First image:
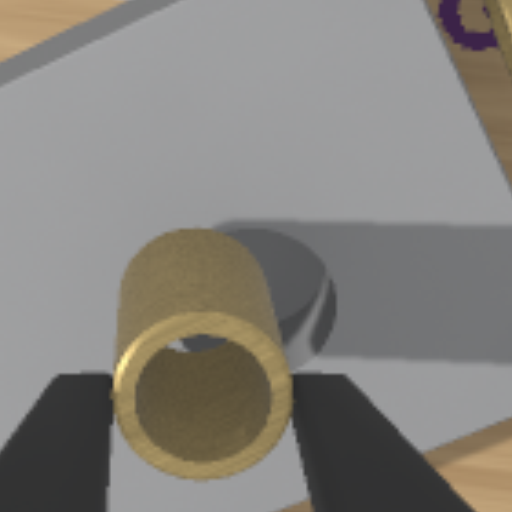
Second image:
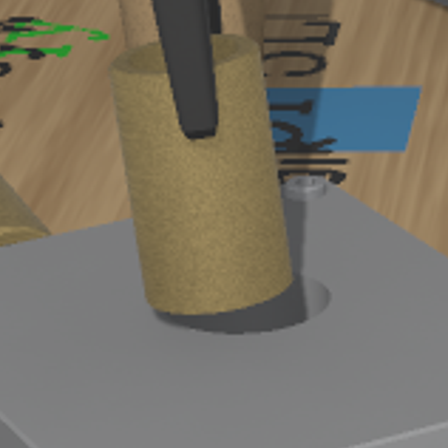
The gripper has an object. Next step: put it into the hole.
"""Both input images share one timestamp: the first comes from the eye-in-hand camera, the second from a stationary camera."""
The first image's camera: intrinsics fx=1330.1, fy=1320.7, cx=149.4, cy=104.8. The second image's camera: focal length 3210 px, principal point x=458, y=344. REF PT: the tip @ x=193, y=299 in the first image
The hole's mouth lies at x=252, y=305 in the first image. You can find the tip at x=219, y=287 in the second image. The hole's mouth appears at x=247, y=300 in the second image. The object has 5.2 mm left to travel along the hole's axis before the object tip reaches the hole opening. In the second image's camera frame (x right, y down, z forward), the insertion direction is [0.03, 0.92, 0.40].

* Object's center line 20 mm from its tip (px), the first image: x=199, y=358
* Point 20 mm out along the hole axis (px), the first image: x=256, y=377
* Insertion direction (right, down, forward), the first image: [0.06, -0.28, 0.96]
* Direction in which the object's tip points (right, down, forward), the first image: [0.00, -0.19, 0.98]
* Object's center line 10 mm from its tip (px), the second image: x=208, y=213
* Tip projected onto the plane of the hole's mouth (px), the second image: x=221, y=324
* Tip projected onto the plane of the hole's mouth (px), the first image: x=194, y=282
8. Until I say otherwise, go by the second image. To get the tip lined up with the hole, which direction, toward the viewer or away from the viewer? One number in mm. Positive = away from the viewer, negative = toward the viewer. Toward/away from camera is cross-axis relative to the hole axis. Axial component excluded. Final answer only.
8
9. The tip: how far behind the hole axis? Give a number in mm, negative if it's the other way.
-8
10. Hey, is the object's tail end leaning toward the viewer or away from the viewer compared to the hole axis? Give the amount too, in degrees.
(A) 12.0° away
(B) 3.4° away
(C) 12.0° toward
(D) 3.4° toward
B
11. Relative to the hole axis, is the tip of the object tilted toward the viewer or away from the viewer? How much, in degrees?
3.4° toward
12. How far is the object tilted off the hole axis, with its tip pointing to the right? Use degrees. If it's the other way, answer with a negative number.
4.7
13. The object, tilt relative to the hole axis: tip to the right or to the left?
Right
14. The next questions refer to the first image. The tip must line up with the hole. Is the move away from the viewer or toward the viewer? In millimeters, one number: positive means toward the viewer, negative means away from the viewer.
-3
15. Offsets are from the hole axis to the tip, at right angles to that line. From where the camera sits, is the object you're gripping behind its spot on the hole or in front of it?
In front
